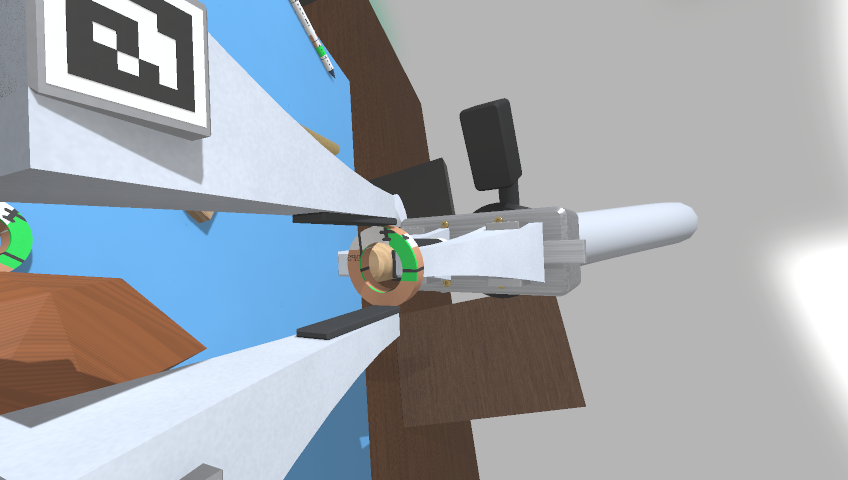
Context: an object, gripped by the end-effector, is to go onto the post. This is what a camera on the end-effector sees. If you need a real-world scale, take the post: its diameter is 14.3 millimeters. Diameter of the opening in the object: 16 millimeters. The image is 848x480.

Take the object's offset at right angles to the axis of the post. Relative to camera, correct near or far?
Far

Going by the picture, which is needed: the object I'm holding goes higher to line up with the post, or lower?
higher

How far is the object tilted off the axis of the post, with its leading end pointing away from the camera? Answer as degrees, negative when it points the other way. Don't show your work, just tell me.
-3.7

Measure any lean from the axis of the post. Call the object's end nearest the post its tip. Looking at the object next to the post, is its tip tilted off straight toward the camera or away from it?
Its tip is tilted off toward the camera.

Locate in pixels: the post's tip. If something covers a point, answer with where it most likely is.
(364, 263)

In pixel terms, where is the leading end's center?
(389, 264)

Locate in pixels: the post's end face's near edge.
(378, 261)

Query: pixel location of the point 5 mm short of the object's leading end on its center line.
(380, 267)

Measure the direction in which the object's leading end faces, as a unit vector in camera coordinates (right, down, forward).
[0.46, -0.14, 0.88]

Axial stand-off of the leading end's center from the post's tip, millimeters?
3 mm

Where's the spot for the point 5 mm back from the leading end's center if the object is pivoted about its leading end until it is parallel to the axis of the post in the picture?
(380, 265)

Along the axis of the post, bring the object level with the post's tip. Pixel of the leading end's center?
(394, 263)
